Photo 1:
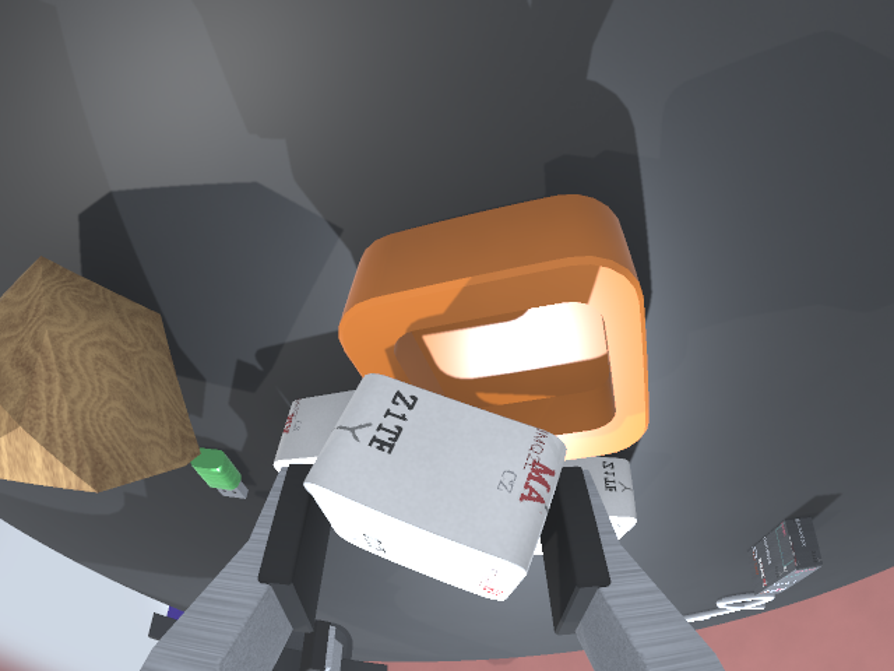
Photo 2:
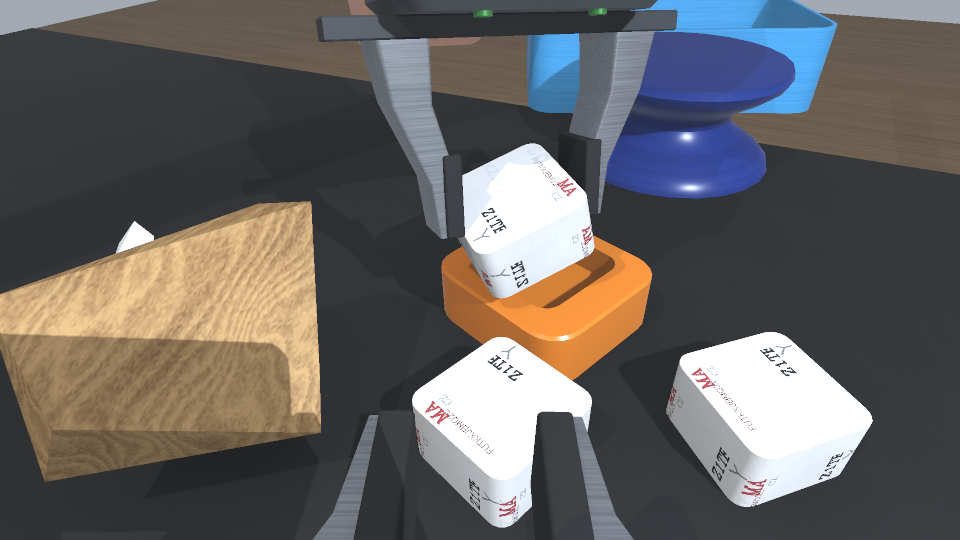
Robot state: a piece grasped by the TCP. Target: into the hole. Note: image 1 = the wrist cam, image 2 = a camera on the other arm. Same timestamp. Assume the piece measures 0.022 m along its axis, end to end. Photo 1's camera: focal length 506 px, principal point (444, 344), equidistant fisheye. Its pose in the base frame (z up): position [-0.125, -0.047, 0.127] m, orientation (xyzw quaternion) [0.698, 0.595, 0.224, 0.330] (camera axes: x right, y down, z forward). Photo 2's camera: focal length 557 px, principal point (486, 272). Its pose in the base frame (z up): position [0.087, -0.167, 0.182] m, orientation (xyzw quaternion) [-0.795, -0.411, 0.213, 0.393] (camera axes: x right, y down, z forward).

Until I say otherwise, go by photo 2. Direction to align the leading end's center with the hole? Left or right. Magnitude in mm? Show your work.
Leading end at (523, 241), hole at (543, 261)
Gap along the axis ≈ 14.4 mm
Pushed straight in, it lands at (522, 274)
Its miss has a component of 20.3 px left
Scale that way ≈ 2.72 px/mm
Offset = 20.3 / 2.72 = 7.5 mm
Answer: Right, 7.5 mm
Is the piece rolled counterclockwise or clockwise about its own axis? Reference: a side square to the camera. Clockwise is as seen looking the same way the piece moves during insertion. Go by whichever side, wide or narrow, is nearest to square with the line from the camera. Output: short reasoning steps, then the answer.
Across its leading end, its midline runs from (474, 266) to (571, 216)
Square to the camera, that would run from (470, 256) to (576, 225)
So it's rolled about 14° counterclockwise
Answer: Counterclockwise
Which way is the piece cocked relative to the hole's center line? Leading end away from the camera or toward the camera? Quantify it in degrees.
Away, 14°
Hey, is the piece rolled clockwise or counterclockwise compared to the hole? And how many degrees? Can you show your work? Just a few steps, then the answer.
Across its leading end, its midline runs from (474, 266) to (571, 216)
Matched to the hole, that would run from (484, 277) to (559, 207)
So it's rolled about 21° clockwise
Answer: Clockwise, 21°
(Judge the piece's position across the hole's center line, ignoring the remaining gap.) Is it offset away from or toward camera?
Toward
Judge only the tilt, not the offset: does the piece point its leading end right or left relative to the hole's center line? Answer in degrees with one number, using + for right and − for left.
12
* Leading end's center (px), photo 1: (459, 450)
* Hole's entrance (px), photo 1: (513, 386)
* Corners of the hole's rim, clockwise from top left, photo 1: (383, 336), (600, 296), (617, 426), (450, 448)
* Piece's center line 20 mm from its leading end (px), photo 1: (419, 540)
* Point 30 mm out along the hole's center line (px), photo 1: (513, 518)
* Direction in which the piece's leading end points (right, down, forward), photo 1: [0.37, -0.74, 0.56]
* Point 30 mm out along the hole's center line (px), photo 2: (547, 190)
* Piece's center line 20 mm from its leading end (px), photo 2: (510, 199)
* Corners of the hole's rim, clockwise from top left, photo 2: (464, 261), (540, 220), (622, 262), (546, 313)
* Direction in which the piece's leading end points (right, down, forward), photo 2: [0.25, 0.63, 0.74]
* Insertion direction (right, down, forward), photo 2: [0.02, 0.80, 0.60]
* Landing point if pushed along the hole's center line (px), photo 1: (463, 393)
